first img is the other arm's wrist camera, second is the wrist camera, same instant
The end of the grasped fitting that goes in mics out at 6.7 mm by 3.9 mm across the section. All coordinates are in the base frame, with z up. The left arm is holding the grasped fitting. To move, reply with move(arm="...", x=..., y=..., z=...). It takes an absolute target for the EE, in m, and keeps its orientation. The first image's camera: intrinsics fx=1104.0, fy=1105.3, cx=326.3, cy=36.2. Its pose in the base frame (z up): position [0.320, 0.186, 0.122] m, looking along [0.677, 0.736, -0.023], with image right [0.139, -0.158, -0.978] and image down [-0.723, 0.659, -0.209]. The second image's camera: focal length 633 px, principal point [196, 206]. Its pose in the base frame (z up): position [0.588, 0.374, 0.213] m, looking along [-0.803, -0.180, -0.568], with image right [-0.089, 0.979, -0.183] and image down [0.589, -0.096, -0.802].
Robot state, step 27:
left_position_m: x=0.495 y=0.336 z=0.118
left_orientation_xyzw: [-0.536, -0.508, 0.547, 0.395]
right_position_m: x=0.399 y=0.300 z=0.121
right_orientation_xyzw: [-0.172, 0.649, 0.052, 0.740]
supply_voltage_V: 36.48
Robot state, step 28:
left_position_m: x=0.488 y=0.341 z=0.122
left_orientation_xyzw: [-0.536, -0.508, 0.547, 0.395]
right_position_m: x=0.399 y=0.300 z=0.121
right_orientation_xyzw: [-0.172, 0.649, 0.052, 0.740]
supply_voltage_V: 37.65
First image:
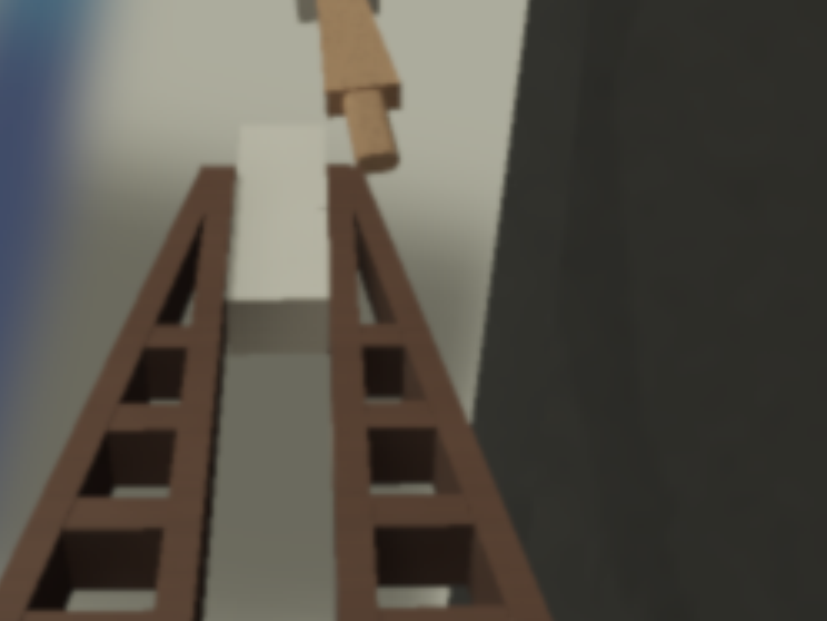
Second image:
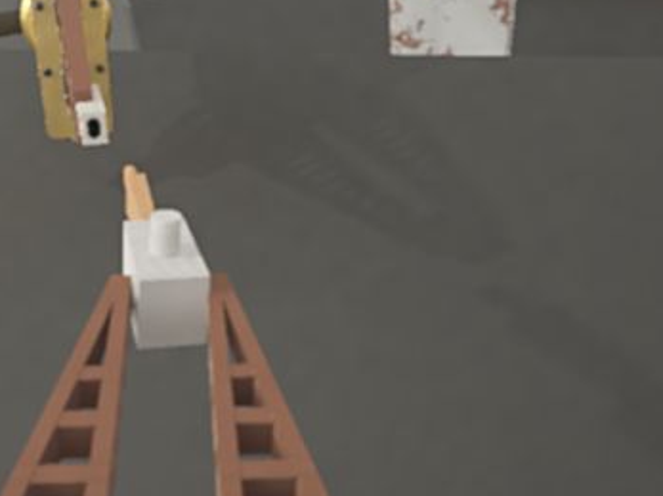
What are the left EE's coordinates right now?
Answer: x=0.488 y=0.341 z=0.122
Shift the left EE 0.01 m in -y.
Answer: move(arm="left", x=0.488, y=0.331, z=0.122)
